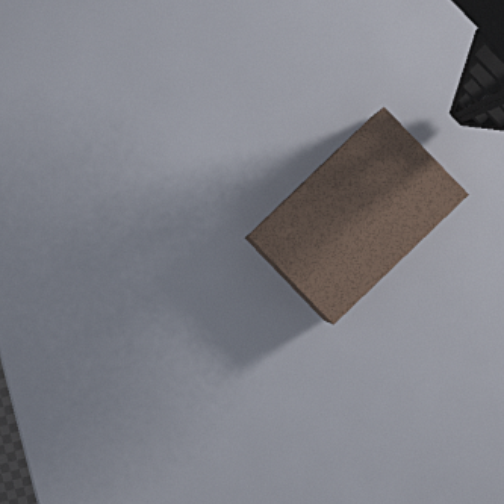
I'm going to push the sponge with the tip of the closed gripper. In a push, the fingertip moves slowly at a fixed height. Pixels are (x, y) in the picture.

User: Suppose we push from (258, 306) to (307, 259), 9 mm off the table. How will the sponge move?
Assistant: It slides along with almost no turn.
